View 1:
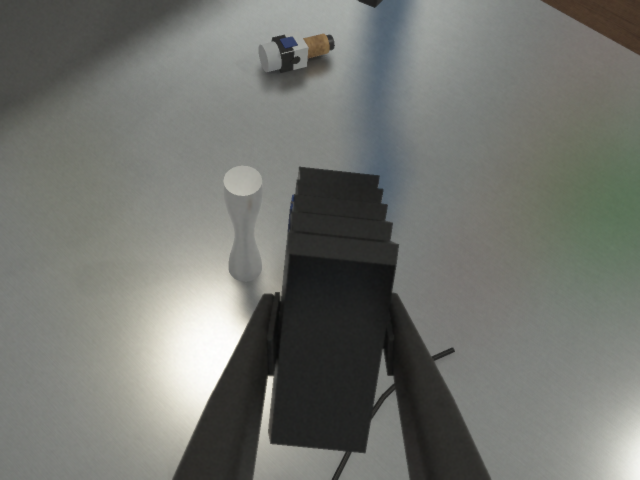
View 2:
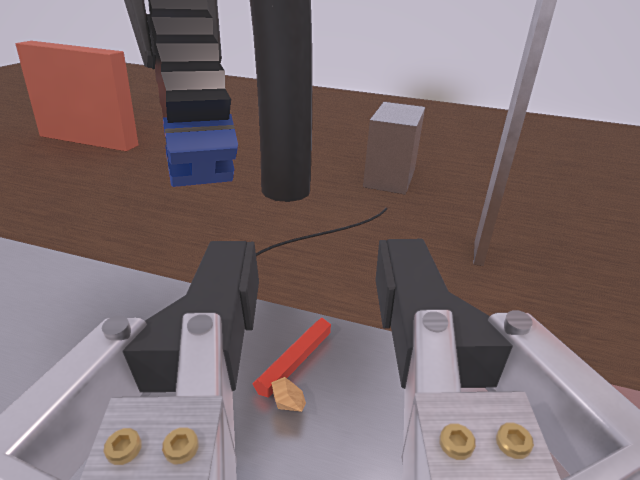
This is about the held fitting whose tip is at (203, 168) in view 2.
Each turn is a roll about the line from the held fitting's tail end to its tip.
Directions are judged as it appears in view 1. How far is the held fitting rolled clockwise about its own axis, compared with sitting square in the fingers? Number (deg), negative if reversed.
7
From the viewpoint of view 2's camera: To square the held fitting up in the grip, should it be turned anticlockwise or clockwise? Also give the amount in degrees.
7 degrees clockwise
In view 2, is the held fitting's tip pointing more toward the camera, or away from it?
Toward
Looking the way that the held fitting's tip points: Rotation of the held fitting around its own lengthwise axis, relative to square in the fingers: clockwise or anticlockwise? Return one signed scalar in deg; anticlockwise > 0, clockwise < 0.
-7
